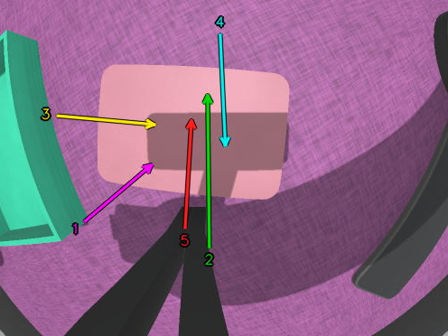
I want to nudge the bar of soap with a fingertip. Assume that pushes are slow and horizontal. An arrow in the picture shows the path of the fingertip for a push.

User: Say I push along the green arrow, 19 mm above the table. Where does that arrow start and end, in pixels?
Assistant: From (209, 247) to (207, 95)

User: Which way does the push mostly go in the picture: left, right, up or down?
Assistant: up

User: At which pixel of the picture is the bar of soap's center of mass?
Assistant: (190, 129)

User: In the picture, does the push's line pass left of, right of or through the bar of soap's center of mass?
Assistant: Right of it

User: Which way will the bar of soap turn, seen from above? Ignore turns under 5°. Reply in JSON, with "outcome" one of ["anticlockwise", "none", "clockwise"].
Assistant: {"outcome": "anticlockwise"}
